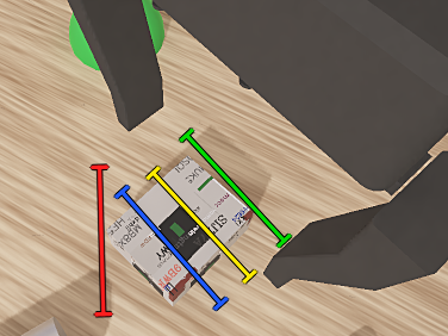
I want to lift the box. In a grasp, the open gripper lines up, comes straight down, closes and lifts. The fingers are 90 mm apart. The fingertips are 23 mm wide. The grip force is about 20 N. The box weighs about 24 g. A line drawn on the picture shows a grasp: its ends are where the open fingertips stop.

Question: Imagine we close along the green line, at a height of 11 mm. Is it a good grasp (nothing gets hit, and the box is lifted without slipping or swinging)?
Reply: No
